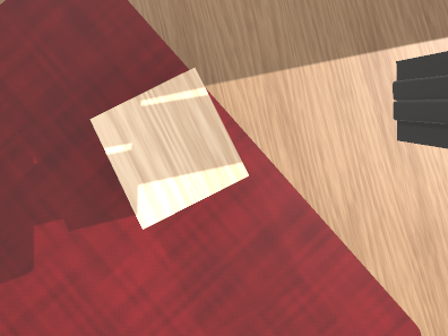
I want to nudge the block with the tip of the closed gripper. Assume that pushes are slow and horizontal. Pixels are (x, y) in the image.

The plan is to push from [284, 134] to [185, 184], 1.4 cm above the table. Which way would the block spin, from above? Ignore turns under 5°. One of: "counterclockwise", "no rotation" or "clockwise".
clockwise
